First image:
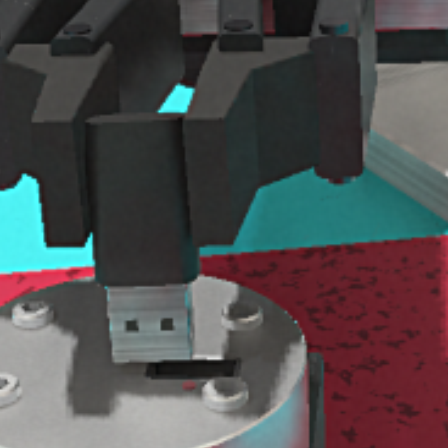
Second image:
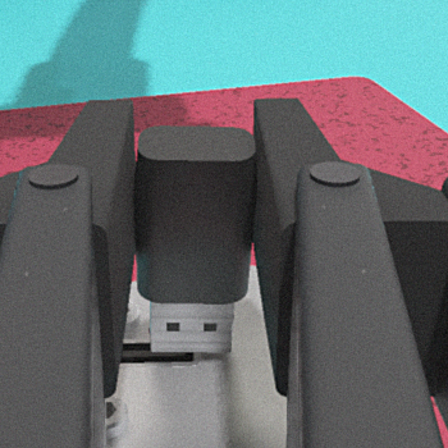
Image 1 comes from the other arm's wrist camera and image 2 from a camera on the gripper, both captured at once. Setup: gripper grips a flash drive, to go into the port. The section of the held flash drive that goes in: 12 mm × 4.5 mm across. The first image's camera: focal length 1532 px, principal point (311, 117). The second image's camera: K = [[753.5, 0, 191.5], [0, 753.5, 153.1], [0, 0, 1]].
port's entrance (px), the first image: (193, 367)
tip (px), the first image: (154, 357)
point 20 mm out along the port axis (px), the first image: (186, 248)
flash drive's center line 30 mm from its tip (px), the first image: (138, 160)
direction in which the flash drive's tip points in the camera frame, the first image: [0.06, 0.98, 0.17]
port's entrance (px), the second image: (153, 352)
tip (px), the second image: (190, 341)
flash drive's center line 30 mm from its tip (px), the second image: (195, 183)
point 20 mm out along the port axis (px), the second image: (145, 236)
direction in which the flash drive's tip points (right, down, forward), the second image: [-0.02, 0.81, 0.58]
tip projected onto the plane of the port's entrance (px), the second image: (191, 351)
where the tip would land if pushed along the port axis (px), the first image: (155, 368)
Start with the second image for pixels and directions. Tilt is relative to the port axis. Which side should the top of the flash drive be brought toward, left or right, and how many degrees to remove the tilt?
Left, 2.3°
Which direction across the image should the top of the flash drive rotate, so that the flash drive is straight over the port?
Left
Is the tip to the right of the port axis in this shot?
yes
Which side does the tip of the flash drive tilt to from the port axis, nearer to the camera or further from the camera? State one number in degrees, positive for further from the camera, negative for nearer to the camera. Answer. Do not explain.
12.6
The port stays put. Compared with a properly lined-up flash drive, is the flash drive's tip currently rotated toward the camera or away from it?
The tip is rotated 12.6° away from the camera.
